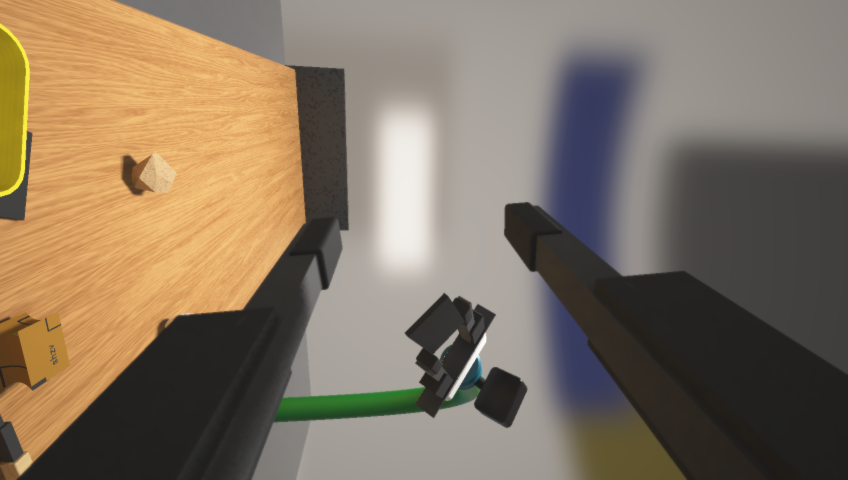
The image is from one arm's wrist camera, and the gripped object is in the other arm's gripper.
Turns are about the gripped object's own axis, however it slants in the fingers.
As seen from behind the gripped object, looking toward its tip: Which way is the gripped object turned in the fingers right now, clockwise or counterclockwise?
Counterclockwise
